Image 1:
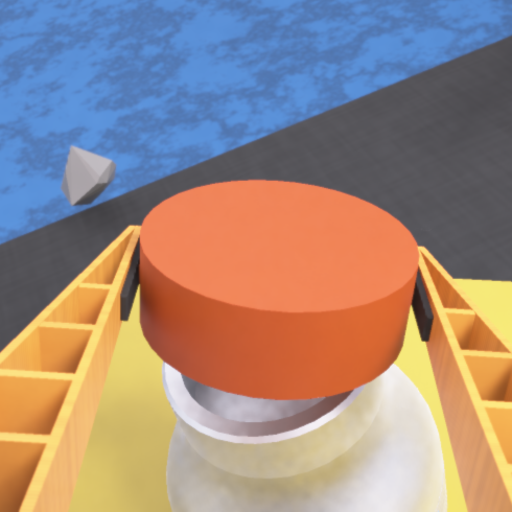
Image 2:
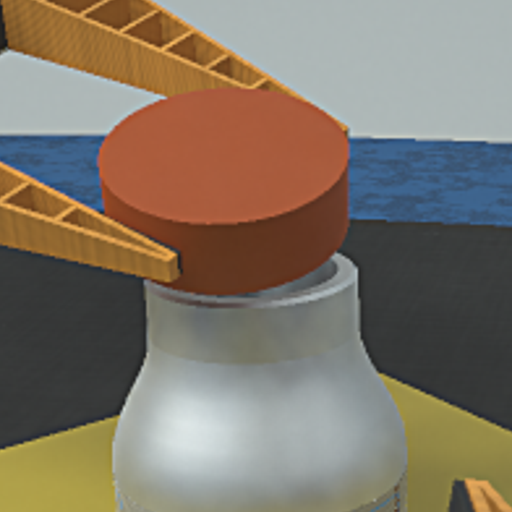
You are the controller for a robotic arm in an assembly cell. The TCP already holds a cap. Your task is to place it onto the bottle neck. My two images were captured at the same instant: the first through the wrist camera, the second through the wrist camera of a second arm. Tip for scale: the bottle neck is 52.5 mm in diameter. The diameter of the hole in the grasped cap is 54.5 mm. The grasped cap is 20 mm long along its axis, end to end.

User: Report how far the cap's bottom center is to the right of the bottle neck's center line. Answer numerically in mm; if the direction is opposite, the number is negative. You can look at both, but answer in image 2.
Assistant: -5
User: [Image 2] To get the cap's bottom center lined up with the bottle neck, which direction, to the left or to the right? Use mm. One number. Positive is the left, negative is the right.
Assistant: -5
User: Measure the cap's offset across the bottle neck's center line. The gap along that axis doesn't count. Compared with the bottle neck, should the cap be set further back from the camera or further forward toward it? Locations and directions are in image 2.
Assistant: Further back
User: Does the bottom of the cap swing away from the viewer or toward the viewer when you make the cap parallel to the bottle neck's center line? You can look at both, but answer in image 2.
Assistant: Toward
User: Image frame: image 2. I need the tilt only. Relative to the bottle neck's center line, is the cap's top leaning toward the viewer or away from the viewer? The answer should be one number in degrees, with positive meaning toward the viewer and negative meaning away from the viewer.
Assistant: 21
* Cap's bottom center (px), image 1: (272, 316)
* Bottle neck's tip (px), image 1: (267, 346)
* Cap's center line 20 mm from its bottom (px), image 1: (280, 236)
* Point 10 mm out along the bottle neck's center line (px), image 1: (258, 317)
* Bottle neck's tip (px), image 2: (250, 270)
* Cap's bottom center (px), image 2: (227, 220)
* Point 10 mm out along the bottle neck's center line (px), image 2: (248, 231)
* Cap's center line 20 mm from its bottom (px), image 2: (223, 151)
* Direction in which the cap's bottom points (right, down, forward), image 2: [0.06, 0.70, 0.71]
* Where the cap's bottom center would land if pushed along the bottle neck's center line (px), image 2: (230, 272)
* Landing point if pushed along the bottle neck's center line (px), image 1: (284, 354)
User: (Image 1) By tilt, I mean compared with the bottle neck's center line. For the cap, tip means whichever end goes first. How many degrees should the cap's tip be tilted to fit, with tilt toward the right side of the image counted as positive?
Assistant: 18°
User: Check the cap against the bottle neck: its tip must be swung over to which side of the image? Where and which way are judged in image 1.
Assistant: Right
